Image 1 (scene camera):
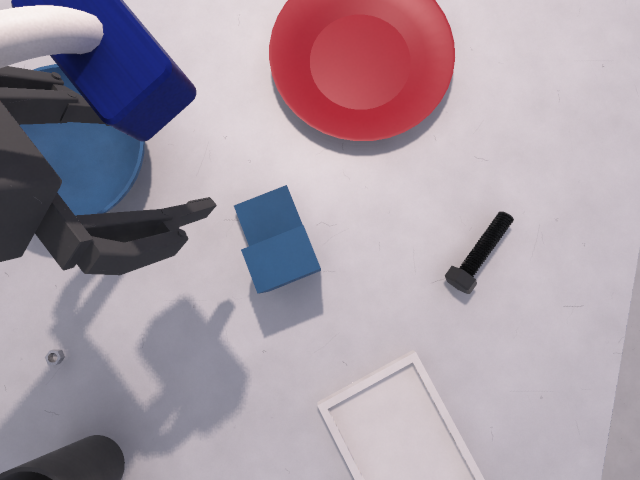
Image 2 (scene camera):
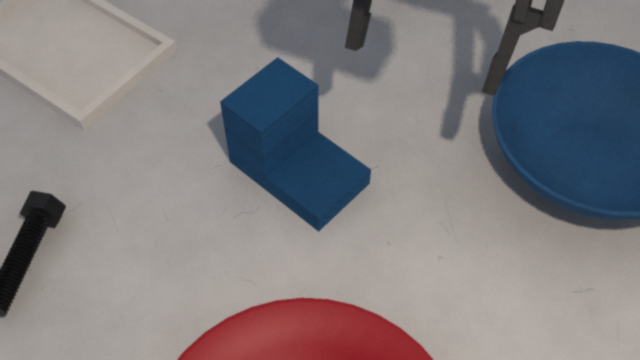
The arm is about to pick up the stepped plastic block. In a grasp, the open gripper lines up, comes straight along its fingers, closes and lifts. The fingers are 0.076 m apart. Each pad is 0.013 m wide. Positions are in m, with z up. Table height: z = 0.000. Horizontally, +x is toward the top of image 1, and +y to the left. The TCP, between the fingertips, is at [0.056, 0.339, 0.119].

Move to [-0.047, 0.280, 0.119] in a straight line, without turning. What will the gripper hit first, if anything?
Nothing
